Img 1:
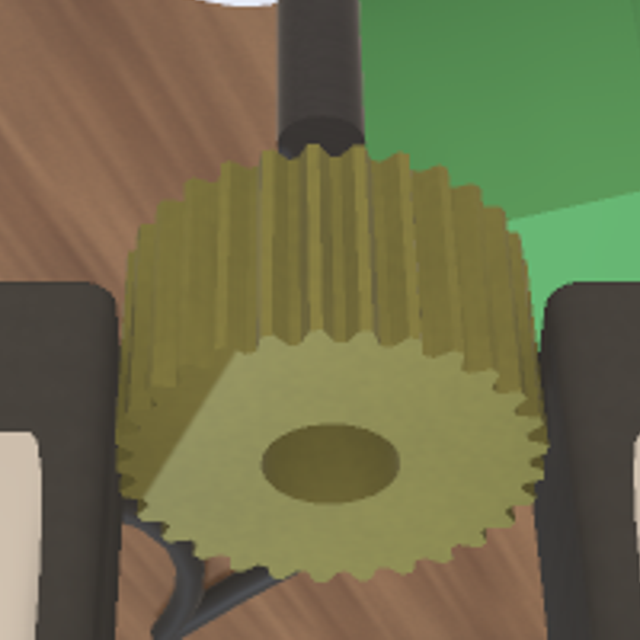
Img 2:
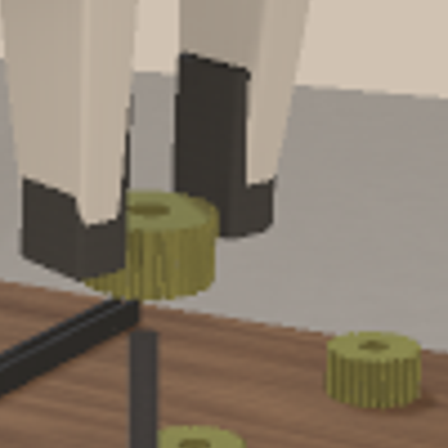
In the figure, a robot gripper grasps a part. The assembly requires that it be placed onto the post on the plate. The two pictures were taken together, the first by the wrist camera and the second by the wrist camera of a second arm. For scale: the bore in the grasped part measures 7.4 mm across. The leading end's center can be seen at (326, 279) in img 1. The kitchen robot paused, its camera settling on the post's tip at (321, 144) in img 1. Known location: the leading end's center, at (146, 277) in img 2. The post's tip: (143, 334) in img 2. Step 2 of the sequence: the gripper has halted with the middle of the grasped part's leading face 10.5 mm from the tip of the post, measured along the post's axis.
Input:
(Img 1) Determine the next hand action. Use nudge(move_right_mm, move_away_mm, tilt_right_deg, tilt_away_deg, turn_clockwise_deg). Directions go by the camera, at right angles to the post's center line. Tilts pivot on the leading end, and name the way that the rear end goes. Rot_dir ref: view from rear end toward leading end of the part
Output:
nudge(-0.1, 0.7, 0, 3, 0)
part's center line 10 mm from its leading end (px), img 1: (329, 429)
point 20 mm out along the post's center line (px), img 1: (328, 434)
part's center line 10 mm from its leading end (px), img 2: (148, 222)
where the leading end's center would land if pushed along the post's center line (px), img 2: (146, 335)
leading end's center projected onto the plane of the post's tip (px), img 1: (322, 136)
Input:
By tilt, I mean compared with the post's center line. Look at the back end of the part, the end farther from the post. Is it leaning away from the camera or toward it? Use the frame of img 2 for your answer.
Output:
Toward it
